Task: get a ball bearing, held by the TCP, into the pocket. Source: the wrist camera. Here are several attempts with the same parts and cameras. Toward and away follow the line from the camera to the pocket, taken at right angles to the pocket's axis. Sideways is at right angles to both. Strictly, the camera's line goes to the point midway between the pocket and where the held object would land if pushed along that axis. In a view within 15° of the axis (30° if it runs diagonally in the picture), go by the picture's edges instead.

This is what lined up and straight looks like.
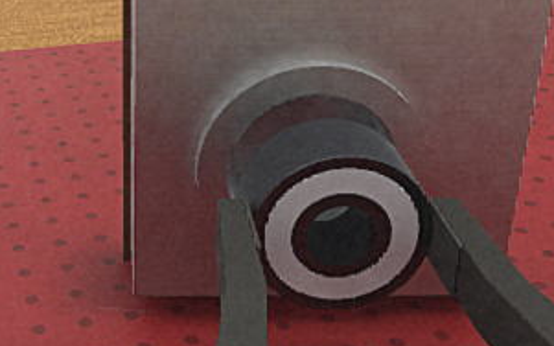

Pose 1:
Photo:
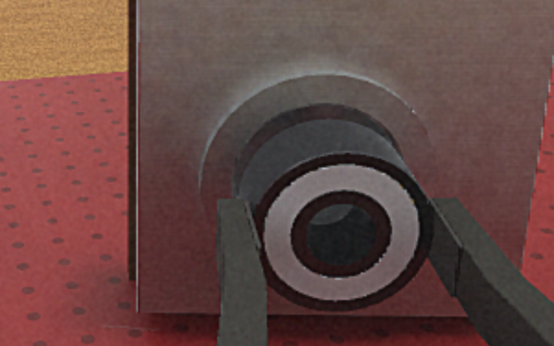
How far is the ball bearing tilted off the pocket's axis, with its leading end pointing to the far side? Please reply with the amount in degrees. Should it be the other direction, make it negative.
+0.1

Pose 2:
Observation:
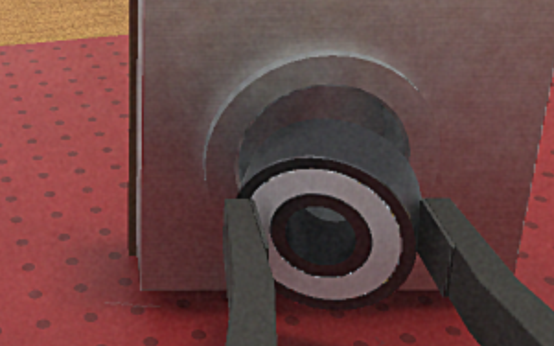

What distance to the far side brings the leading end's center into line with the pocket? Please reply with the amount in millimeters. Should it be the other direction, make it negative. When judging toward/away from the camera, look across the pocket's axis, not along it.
-2.9

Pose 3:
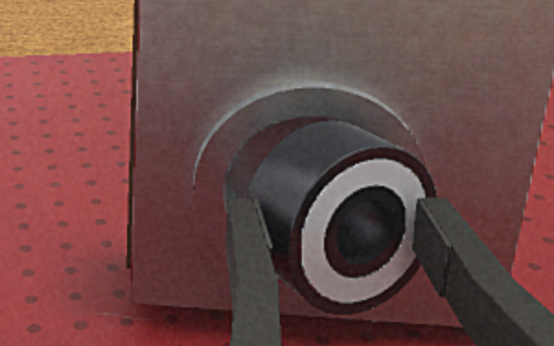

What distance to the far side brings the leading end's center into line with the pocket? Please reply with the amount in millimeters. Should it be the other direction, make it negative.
+3.3

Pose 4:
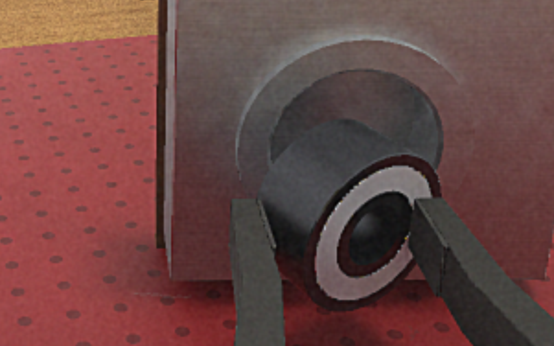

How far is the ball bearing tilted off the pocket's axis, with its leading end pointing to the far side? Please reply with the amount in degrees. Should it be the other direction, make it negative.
-17.0

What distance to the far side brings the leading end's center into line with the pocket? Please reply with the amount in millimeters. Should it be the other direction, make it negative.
-1.1

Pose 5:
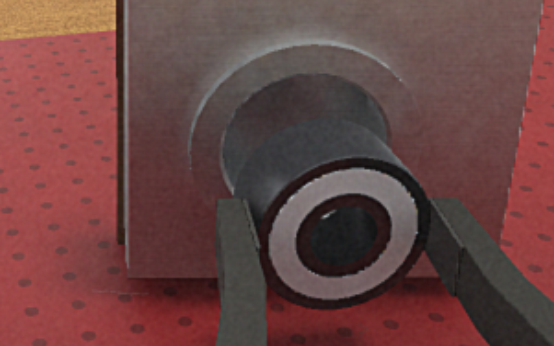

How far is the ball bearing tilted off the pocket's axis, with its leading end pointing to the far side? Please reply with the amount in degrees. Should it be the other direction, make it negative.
-3.7

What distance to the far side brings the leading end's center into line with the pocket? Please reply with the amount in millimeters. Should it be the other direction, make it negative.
-4.3

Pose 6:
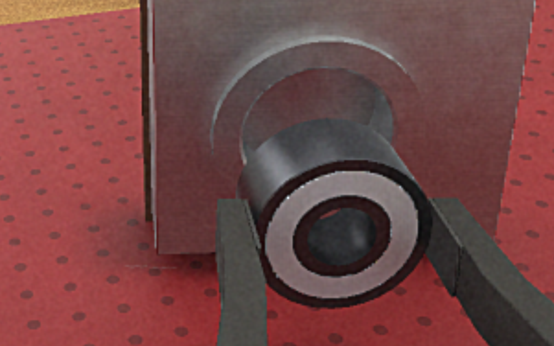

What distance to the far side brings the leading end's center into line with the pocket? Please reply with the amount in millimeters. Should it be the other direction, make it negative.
+5.3

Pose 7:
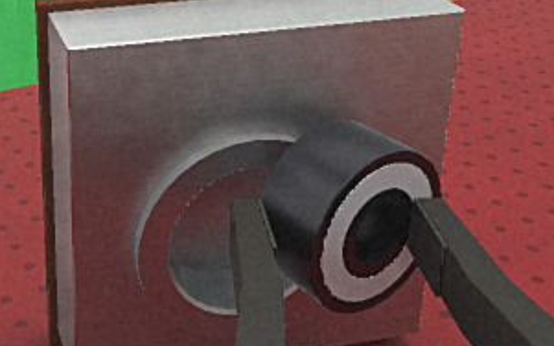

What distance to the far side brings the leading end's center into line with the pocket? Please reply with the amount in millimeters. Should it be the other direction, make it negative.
+4.1
